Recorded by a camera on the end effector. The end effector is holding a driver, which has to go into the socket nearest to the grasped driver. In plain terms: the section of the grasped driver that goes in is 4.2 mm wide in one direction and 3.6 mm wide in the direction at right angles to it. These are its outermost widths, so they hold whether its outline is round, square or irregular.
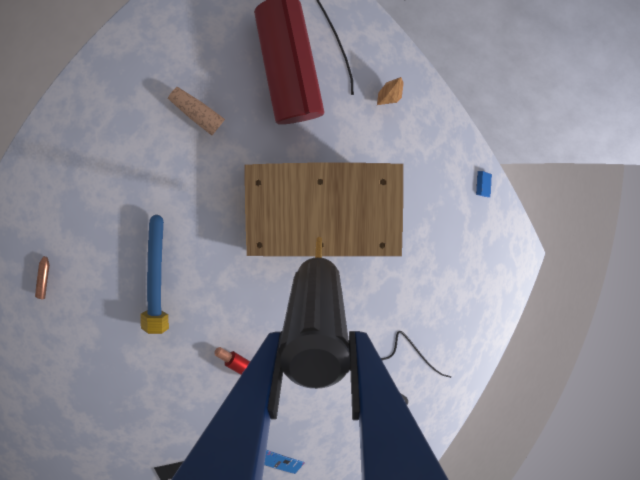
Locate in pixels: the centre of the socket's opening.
(320, 245)

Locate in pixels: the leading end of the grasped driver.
(319, 239)

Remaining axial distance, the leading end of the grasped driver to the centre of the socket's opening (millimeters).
Hard to tell when looking along the axis: about 2 to 26 mm. A look from the side would help.

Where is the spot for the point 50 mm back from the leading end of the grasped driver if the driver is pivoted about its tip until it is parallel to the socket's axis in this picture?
(315, 252)

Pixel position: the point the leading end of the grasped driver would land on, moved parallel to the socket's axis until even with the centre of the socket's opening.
(319, 238)

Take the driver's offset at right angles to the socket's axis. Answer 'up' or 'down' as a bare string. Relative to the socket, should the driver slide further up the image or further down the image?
down

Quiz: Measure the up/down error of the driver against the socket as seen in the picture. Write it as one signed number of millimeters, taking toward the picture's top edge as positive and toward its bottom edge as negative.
+5.3 mm

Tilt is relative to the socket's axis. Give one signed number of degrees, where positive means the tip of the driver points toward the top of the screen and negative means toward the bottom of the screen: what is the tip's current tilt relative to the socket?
7

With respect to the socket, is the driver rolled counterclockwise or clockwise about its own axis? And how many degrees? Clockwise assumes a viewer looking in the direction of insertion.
Can't tell exactly from this view: probably between 26° clockwise and 15° counterclockwise. I'd look again from closer, or from another side.

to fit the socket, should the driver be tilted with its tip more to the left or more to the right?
right

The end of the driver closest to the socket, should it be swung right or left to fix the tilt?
It should be swung right.
